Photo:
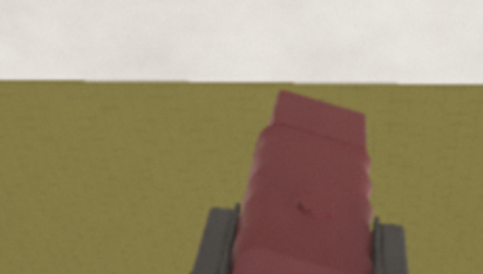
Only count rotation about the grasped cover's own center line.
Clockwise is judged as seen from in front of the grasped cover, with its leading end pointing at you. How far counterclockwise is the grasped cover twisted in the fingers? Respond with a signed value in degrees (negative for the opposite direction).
12.4

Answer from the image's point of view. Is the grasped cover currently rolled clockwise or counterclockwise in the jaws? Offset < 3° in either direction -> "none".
Clockwise

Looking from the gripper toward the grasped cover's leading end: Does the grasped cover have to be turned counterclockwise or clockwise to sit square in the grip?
Counterclockwise

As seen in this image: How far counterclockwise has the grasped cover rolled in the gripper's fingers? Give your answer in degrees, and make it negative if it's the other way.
-12.4
